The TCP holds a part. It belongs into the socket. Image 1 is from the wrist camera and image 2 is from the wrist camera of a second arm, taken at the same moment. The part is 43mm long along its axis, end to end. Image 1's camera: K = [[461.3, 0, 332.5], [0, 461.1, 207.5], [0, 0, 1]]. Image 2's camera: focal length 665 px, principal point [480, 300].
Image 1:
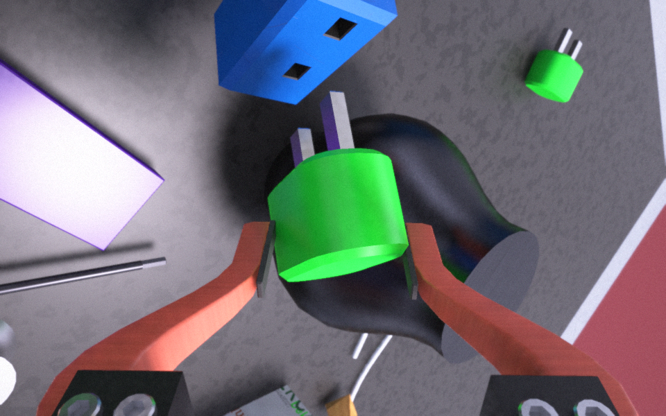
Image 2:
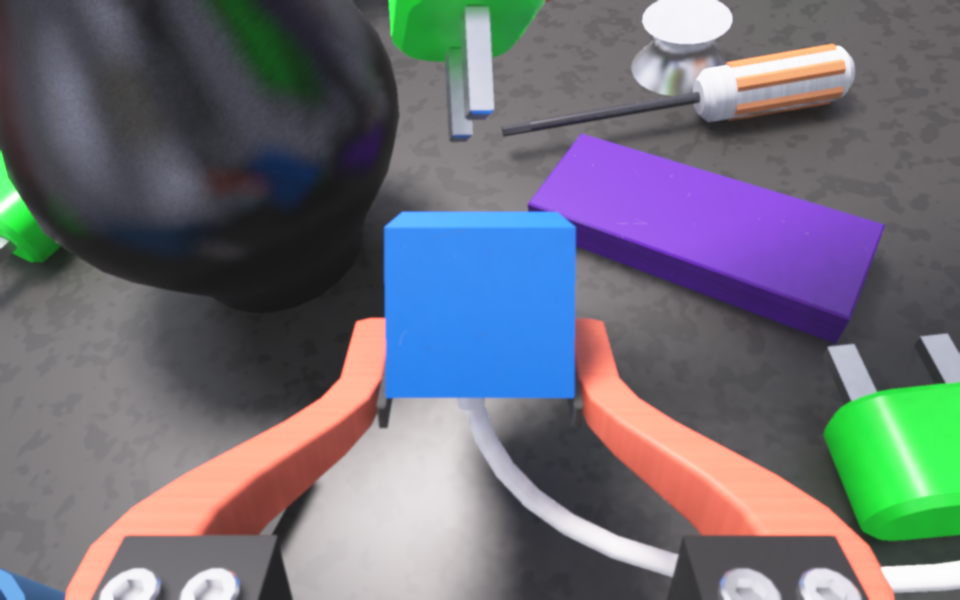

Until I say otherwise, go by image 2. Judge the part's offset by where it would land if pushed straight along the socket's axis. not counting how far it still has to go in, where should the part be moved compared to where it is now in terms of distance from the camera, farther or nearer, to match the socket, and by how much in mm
nearer, 5 mm
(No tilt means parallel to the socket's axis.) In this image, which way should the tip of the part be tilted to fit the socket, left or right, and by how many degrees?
Left, 3 degrees
